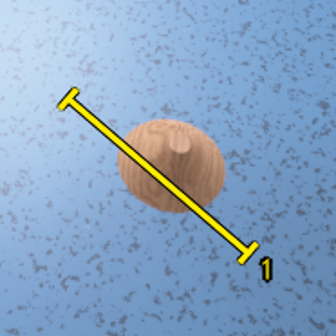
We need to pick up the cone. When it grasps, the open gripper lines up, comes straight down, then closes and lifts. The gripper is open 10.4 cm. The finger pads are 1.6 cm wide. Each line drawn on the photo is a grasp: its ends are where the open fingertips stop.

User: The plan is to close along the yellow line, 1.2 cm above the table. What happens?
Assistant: It slips out as the fingers close.
